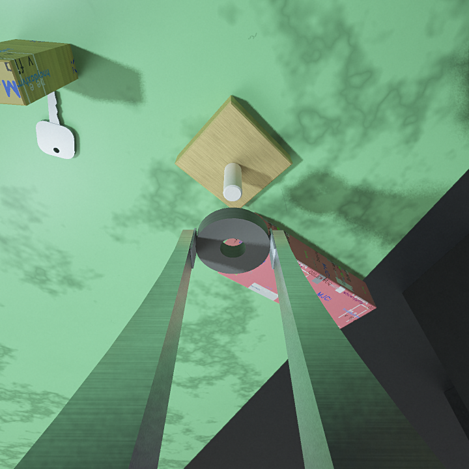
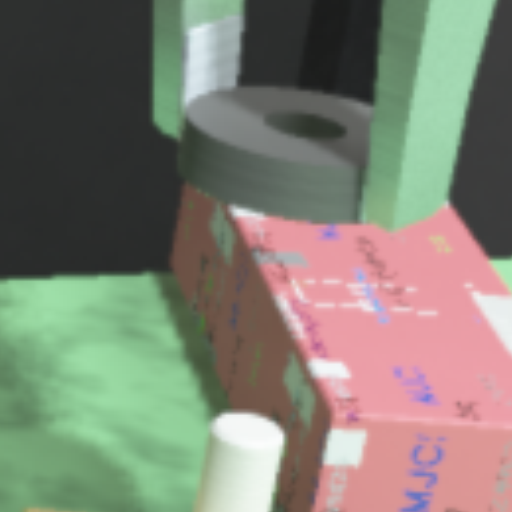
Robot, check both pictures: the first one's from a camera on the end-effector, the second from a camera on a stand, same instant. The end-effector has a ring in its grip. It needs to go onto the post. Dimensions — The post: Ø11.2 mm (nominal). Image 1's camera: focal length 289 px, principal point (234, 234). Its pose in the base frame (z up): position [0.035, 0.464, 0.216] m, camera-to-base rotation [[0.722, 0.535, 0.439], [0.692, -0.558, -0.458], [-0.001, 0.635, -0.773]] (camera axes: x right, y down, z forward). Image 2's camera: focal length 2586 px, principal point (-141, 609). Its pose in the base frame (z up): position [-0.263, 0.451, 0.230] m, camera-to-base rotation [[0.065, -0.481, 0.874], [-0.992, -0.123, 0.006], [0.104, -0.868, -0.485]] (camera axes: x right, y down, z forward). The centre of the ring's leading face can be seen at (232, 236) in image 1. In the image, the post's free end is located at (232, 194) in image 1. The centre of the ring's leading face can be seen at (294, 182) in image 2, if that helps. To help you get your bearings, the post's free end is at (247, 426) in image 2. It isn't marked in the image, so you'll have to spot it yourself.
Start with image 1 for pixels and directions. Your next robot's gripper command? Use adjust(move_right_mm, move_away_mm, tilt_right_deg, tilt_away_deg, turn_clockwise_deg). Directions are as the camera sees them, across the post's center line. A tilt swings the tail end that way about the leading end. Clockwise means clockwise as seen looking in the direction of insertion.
adjust(-0.3, 0.0, 0, 0, 0)

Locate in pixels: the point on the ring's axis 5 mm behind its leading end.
(232, 243)

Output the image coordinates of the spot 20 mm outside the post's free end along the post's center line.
(232, 213)

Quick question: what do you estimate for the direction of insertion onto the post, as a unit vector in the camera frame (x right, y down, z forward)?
[0.00, -0.63, 0.77]

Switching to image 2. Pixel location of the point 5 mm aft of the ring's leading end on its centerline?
(300, 148)

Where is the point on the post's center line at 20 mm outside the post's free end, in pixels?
(271, 304)

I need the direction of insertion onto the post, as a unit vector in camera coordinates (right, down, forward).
[-0.10, 0.87, 0.49]

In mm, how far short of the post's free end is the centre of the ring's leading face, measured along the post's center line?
38.9 mm

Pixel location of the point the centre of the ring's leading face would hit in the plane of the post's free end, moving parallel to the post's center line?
(246, 426)

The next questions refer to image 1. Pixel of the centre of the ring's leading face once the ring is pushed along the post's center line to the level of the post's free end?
(233, 194)
